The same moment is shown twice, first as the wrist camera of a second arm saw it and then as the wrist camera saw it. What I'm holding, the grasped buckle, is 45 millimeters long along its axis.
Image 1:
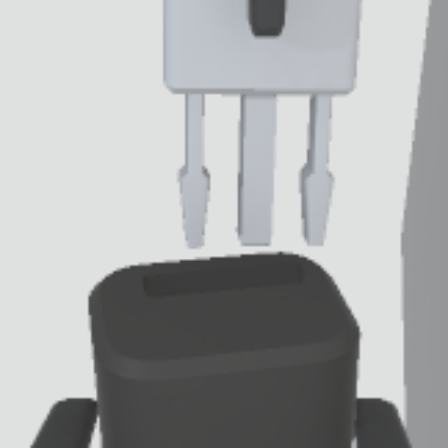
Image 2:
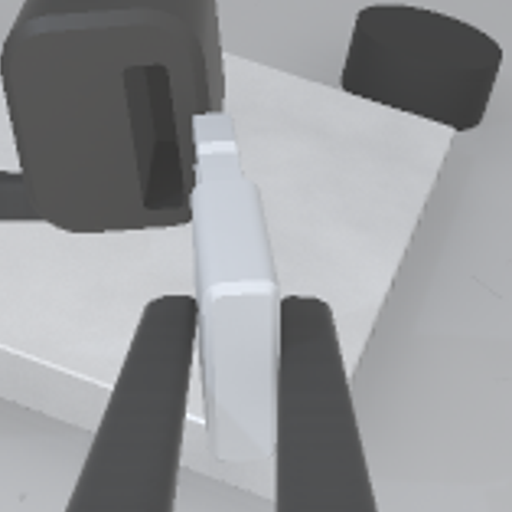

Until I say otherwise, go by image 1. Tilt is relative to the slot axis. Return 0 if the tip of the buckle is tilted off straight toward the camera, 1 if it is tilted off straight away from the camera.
0

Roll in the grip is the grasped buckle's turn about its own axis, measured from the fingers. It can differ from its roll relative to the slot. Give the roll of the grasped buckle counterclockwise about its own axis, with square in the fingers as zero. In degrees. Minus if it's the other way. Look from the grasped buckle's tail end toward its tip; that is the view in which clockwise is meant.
0

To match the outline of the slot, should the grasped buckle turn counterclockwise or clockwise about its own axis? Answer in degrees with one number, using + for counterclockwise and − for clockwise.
+5

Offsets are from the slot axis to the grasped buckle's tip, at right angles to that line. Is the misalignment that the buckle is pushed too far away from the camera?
Yes

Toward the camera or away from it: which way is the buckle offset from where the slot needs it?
Away

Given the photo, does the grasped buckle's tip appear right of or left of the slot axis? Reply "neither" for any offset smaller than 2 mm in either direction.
right

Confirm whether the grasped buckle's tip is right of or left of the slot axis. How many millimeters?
4.0 mm right

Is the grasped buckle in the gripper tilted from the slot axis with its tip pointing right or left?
left
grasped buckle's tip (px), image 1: (253, 240)
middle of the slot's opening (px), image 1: (225, 278)
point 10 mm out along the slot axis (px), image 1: (224, 213)
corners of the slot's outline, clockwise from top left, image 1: (141, 275), (299, 260), (310, 281), (146, 298)
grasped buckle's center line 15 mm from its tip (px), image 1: (257, 140)
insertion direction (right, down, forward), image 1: [-0.01, 0.87, 0.50]
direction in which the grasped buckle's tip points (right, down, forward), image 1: [-0.04, 0.92, 0.40]
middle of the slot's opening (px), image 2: (155, 139)
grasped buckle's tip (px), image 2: (213, 174)
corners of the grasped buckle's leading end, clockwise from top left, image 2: (192, 114), (231, 112), (233, 231), (197, 233)
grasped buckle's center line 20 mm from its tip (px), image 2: (225, 253)
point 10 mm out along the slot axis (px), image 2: (149, 173)
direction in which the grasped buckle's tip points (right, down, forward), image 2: [-0.15, -0.52, 0.84]
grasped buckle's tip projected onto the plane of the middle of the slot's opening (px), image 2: (214, 169)
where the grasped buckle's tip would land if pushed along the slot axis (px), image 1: (253, 249)

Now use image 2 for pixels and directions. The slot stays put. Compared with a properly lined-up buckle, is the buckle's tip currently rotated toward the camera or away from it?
The tip is rotated 2° toward the camera.
